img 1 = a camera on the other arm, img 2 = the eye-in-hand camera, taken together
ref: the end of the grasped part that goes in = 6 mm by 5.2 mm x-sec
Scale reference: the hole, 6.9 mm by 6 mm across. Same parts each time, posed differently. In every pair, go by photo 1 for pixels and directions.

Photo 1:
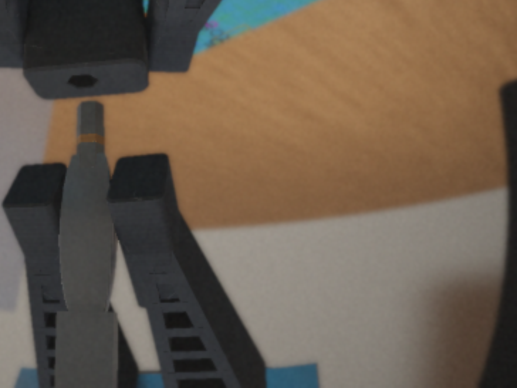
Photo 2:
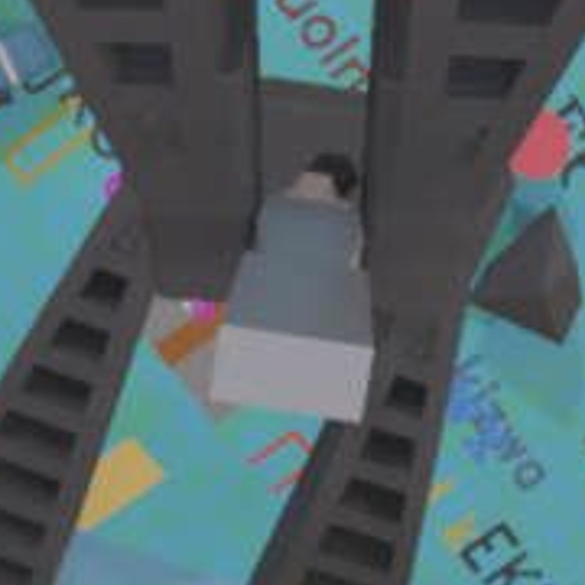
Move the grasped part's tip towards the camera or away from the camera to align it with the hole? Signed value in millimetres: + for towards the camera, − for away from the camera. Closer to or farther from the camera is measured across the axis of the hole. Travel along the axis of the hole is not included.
-1.4

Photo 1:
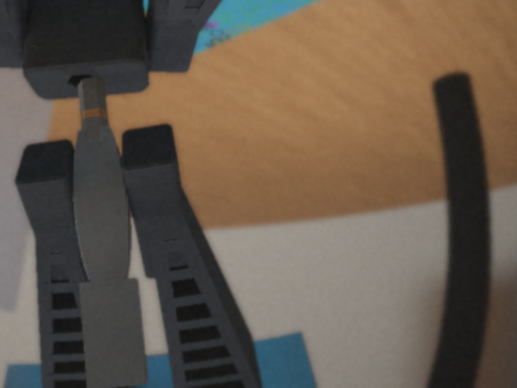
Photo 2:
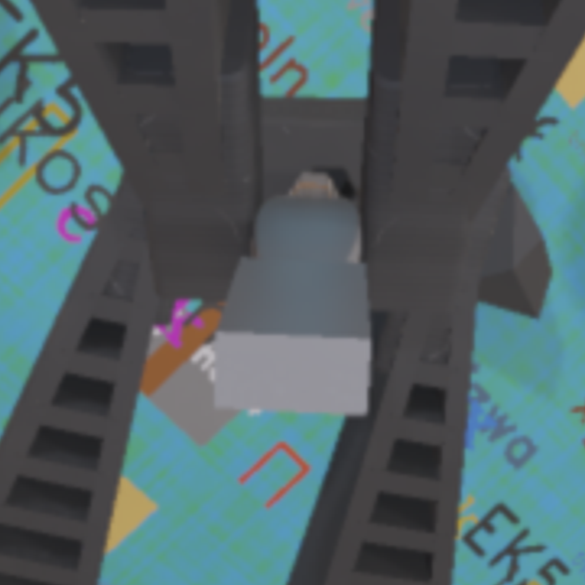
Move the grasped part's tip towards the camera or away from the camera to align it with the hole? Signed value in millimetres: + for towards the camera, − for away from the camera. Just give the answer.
-0.3

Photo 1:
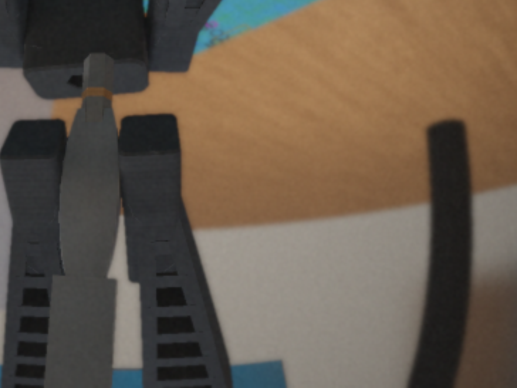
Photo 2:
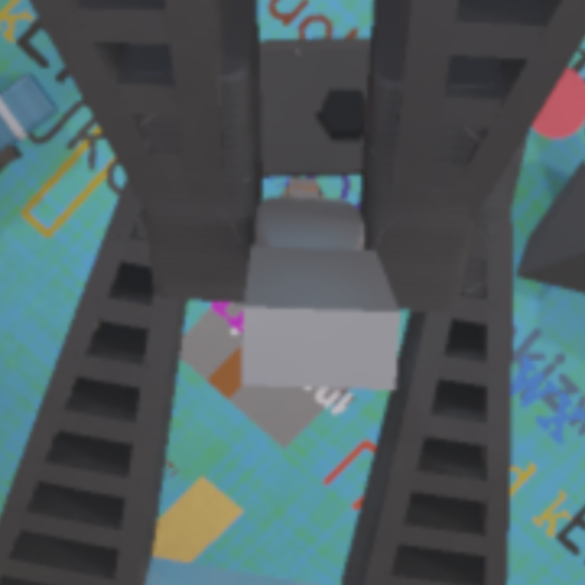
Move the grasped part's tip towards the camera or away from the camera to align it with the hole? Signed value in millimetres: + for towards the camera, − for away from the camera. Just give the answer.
-10.6

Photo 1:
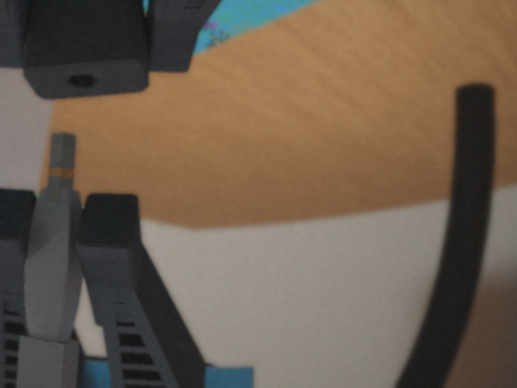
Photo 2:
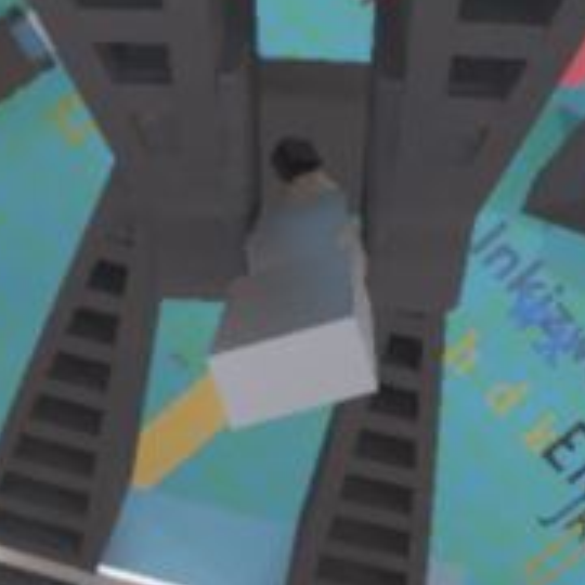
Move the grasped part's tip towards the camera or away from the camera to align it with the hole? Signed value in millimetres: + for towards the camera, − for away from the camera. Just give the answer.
+0.6
